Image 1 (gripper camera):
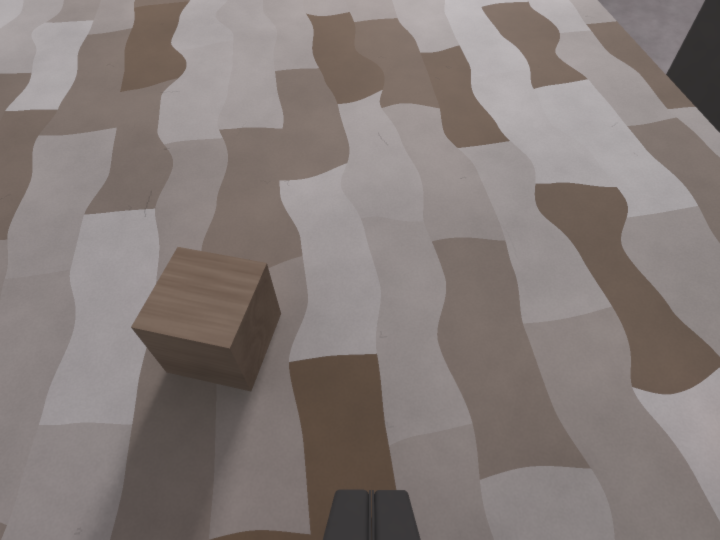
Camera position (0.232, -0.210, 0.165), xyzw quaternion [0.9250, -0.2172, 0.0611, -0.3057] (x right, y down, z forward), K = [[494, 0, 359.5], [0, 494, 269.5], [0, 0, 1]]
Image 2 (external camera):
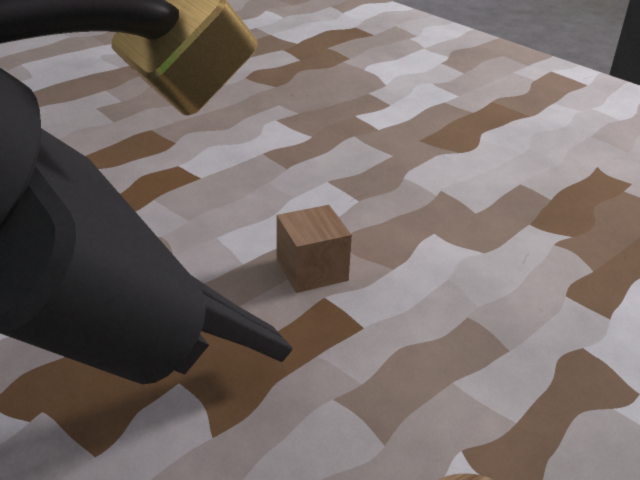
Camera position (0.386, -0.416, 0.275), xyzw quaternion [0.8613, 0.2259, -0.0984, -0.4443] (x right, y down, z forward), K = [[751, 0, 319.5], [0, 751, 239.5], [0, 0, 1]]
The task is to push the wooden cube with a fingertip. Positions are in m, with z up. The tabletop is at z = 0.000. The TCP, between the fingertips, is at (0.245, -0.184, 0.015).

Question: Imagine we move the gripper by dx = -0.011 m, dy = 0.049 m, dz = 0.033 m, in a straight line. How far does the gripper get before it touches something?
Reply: All the way
